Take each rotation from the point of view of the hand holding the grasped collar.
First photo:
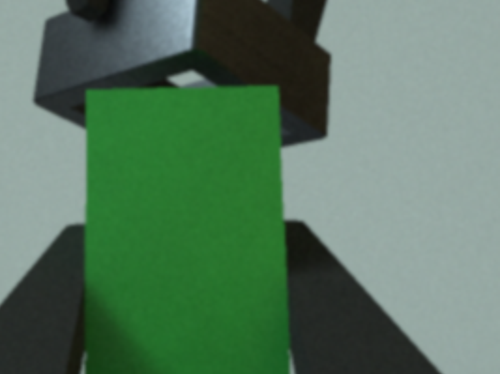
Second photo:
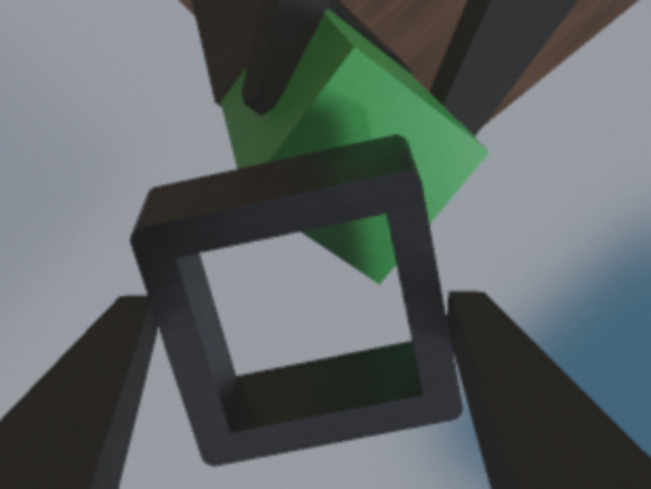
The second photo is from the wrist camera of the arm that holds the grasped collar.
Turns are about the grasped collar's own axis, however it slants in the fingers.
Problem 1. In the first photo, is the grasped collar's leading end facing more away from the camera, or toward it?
Toward
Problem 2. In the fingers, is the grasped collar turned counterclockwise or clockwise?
Counterclockwise
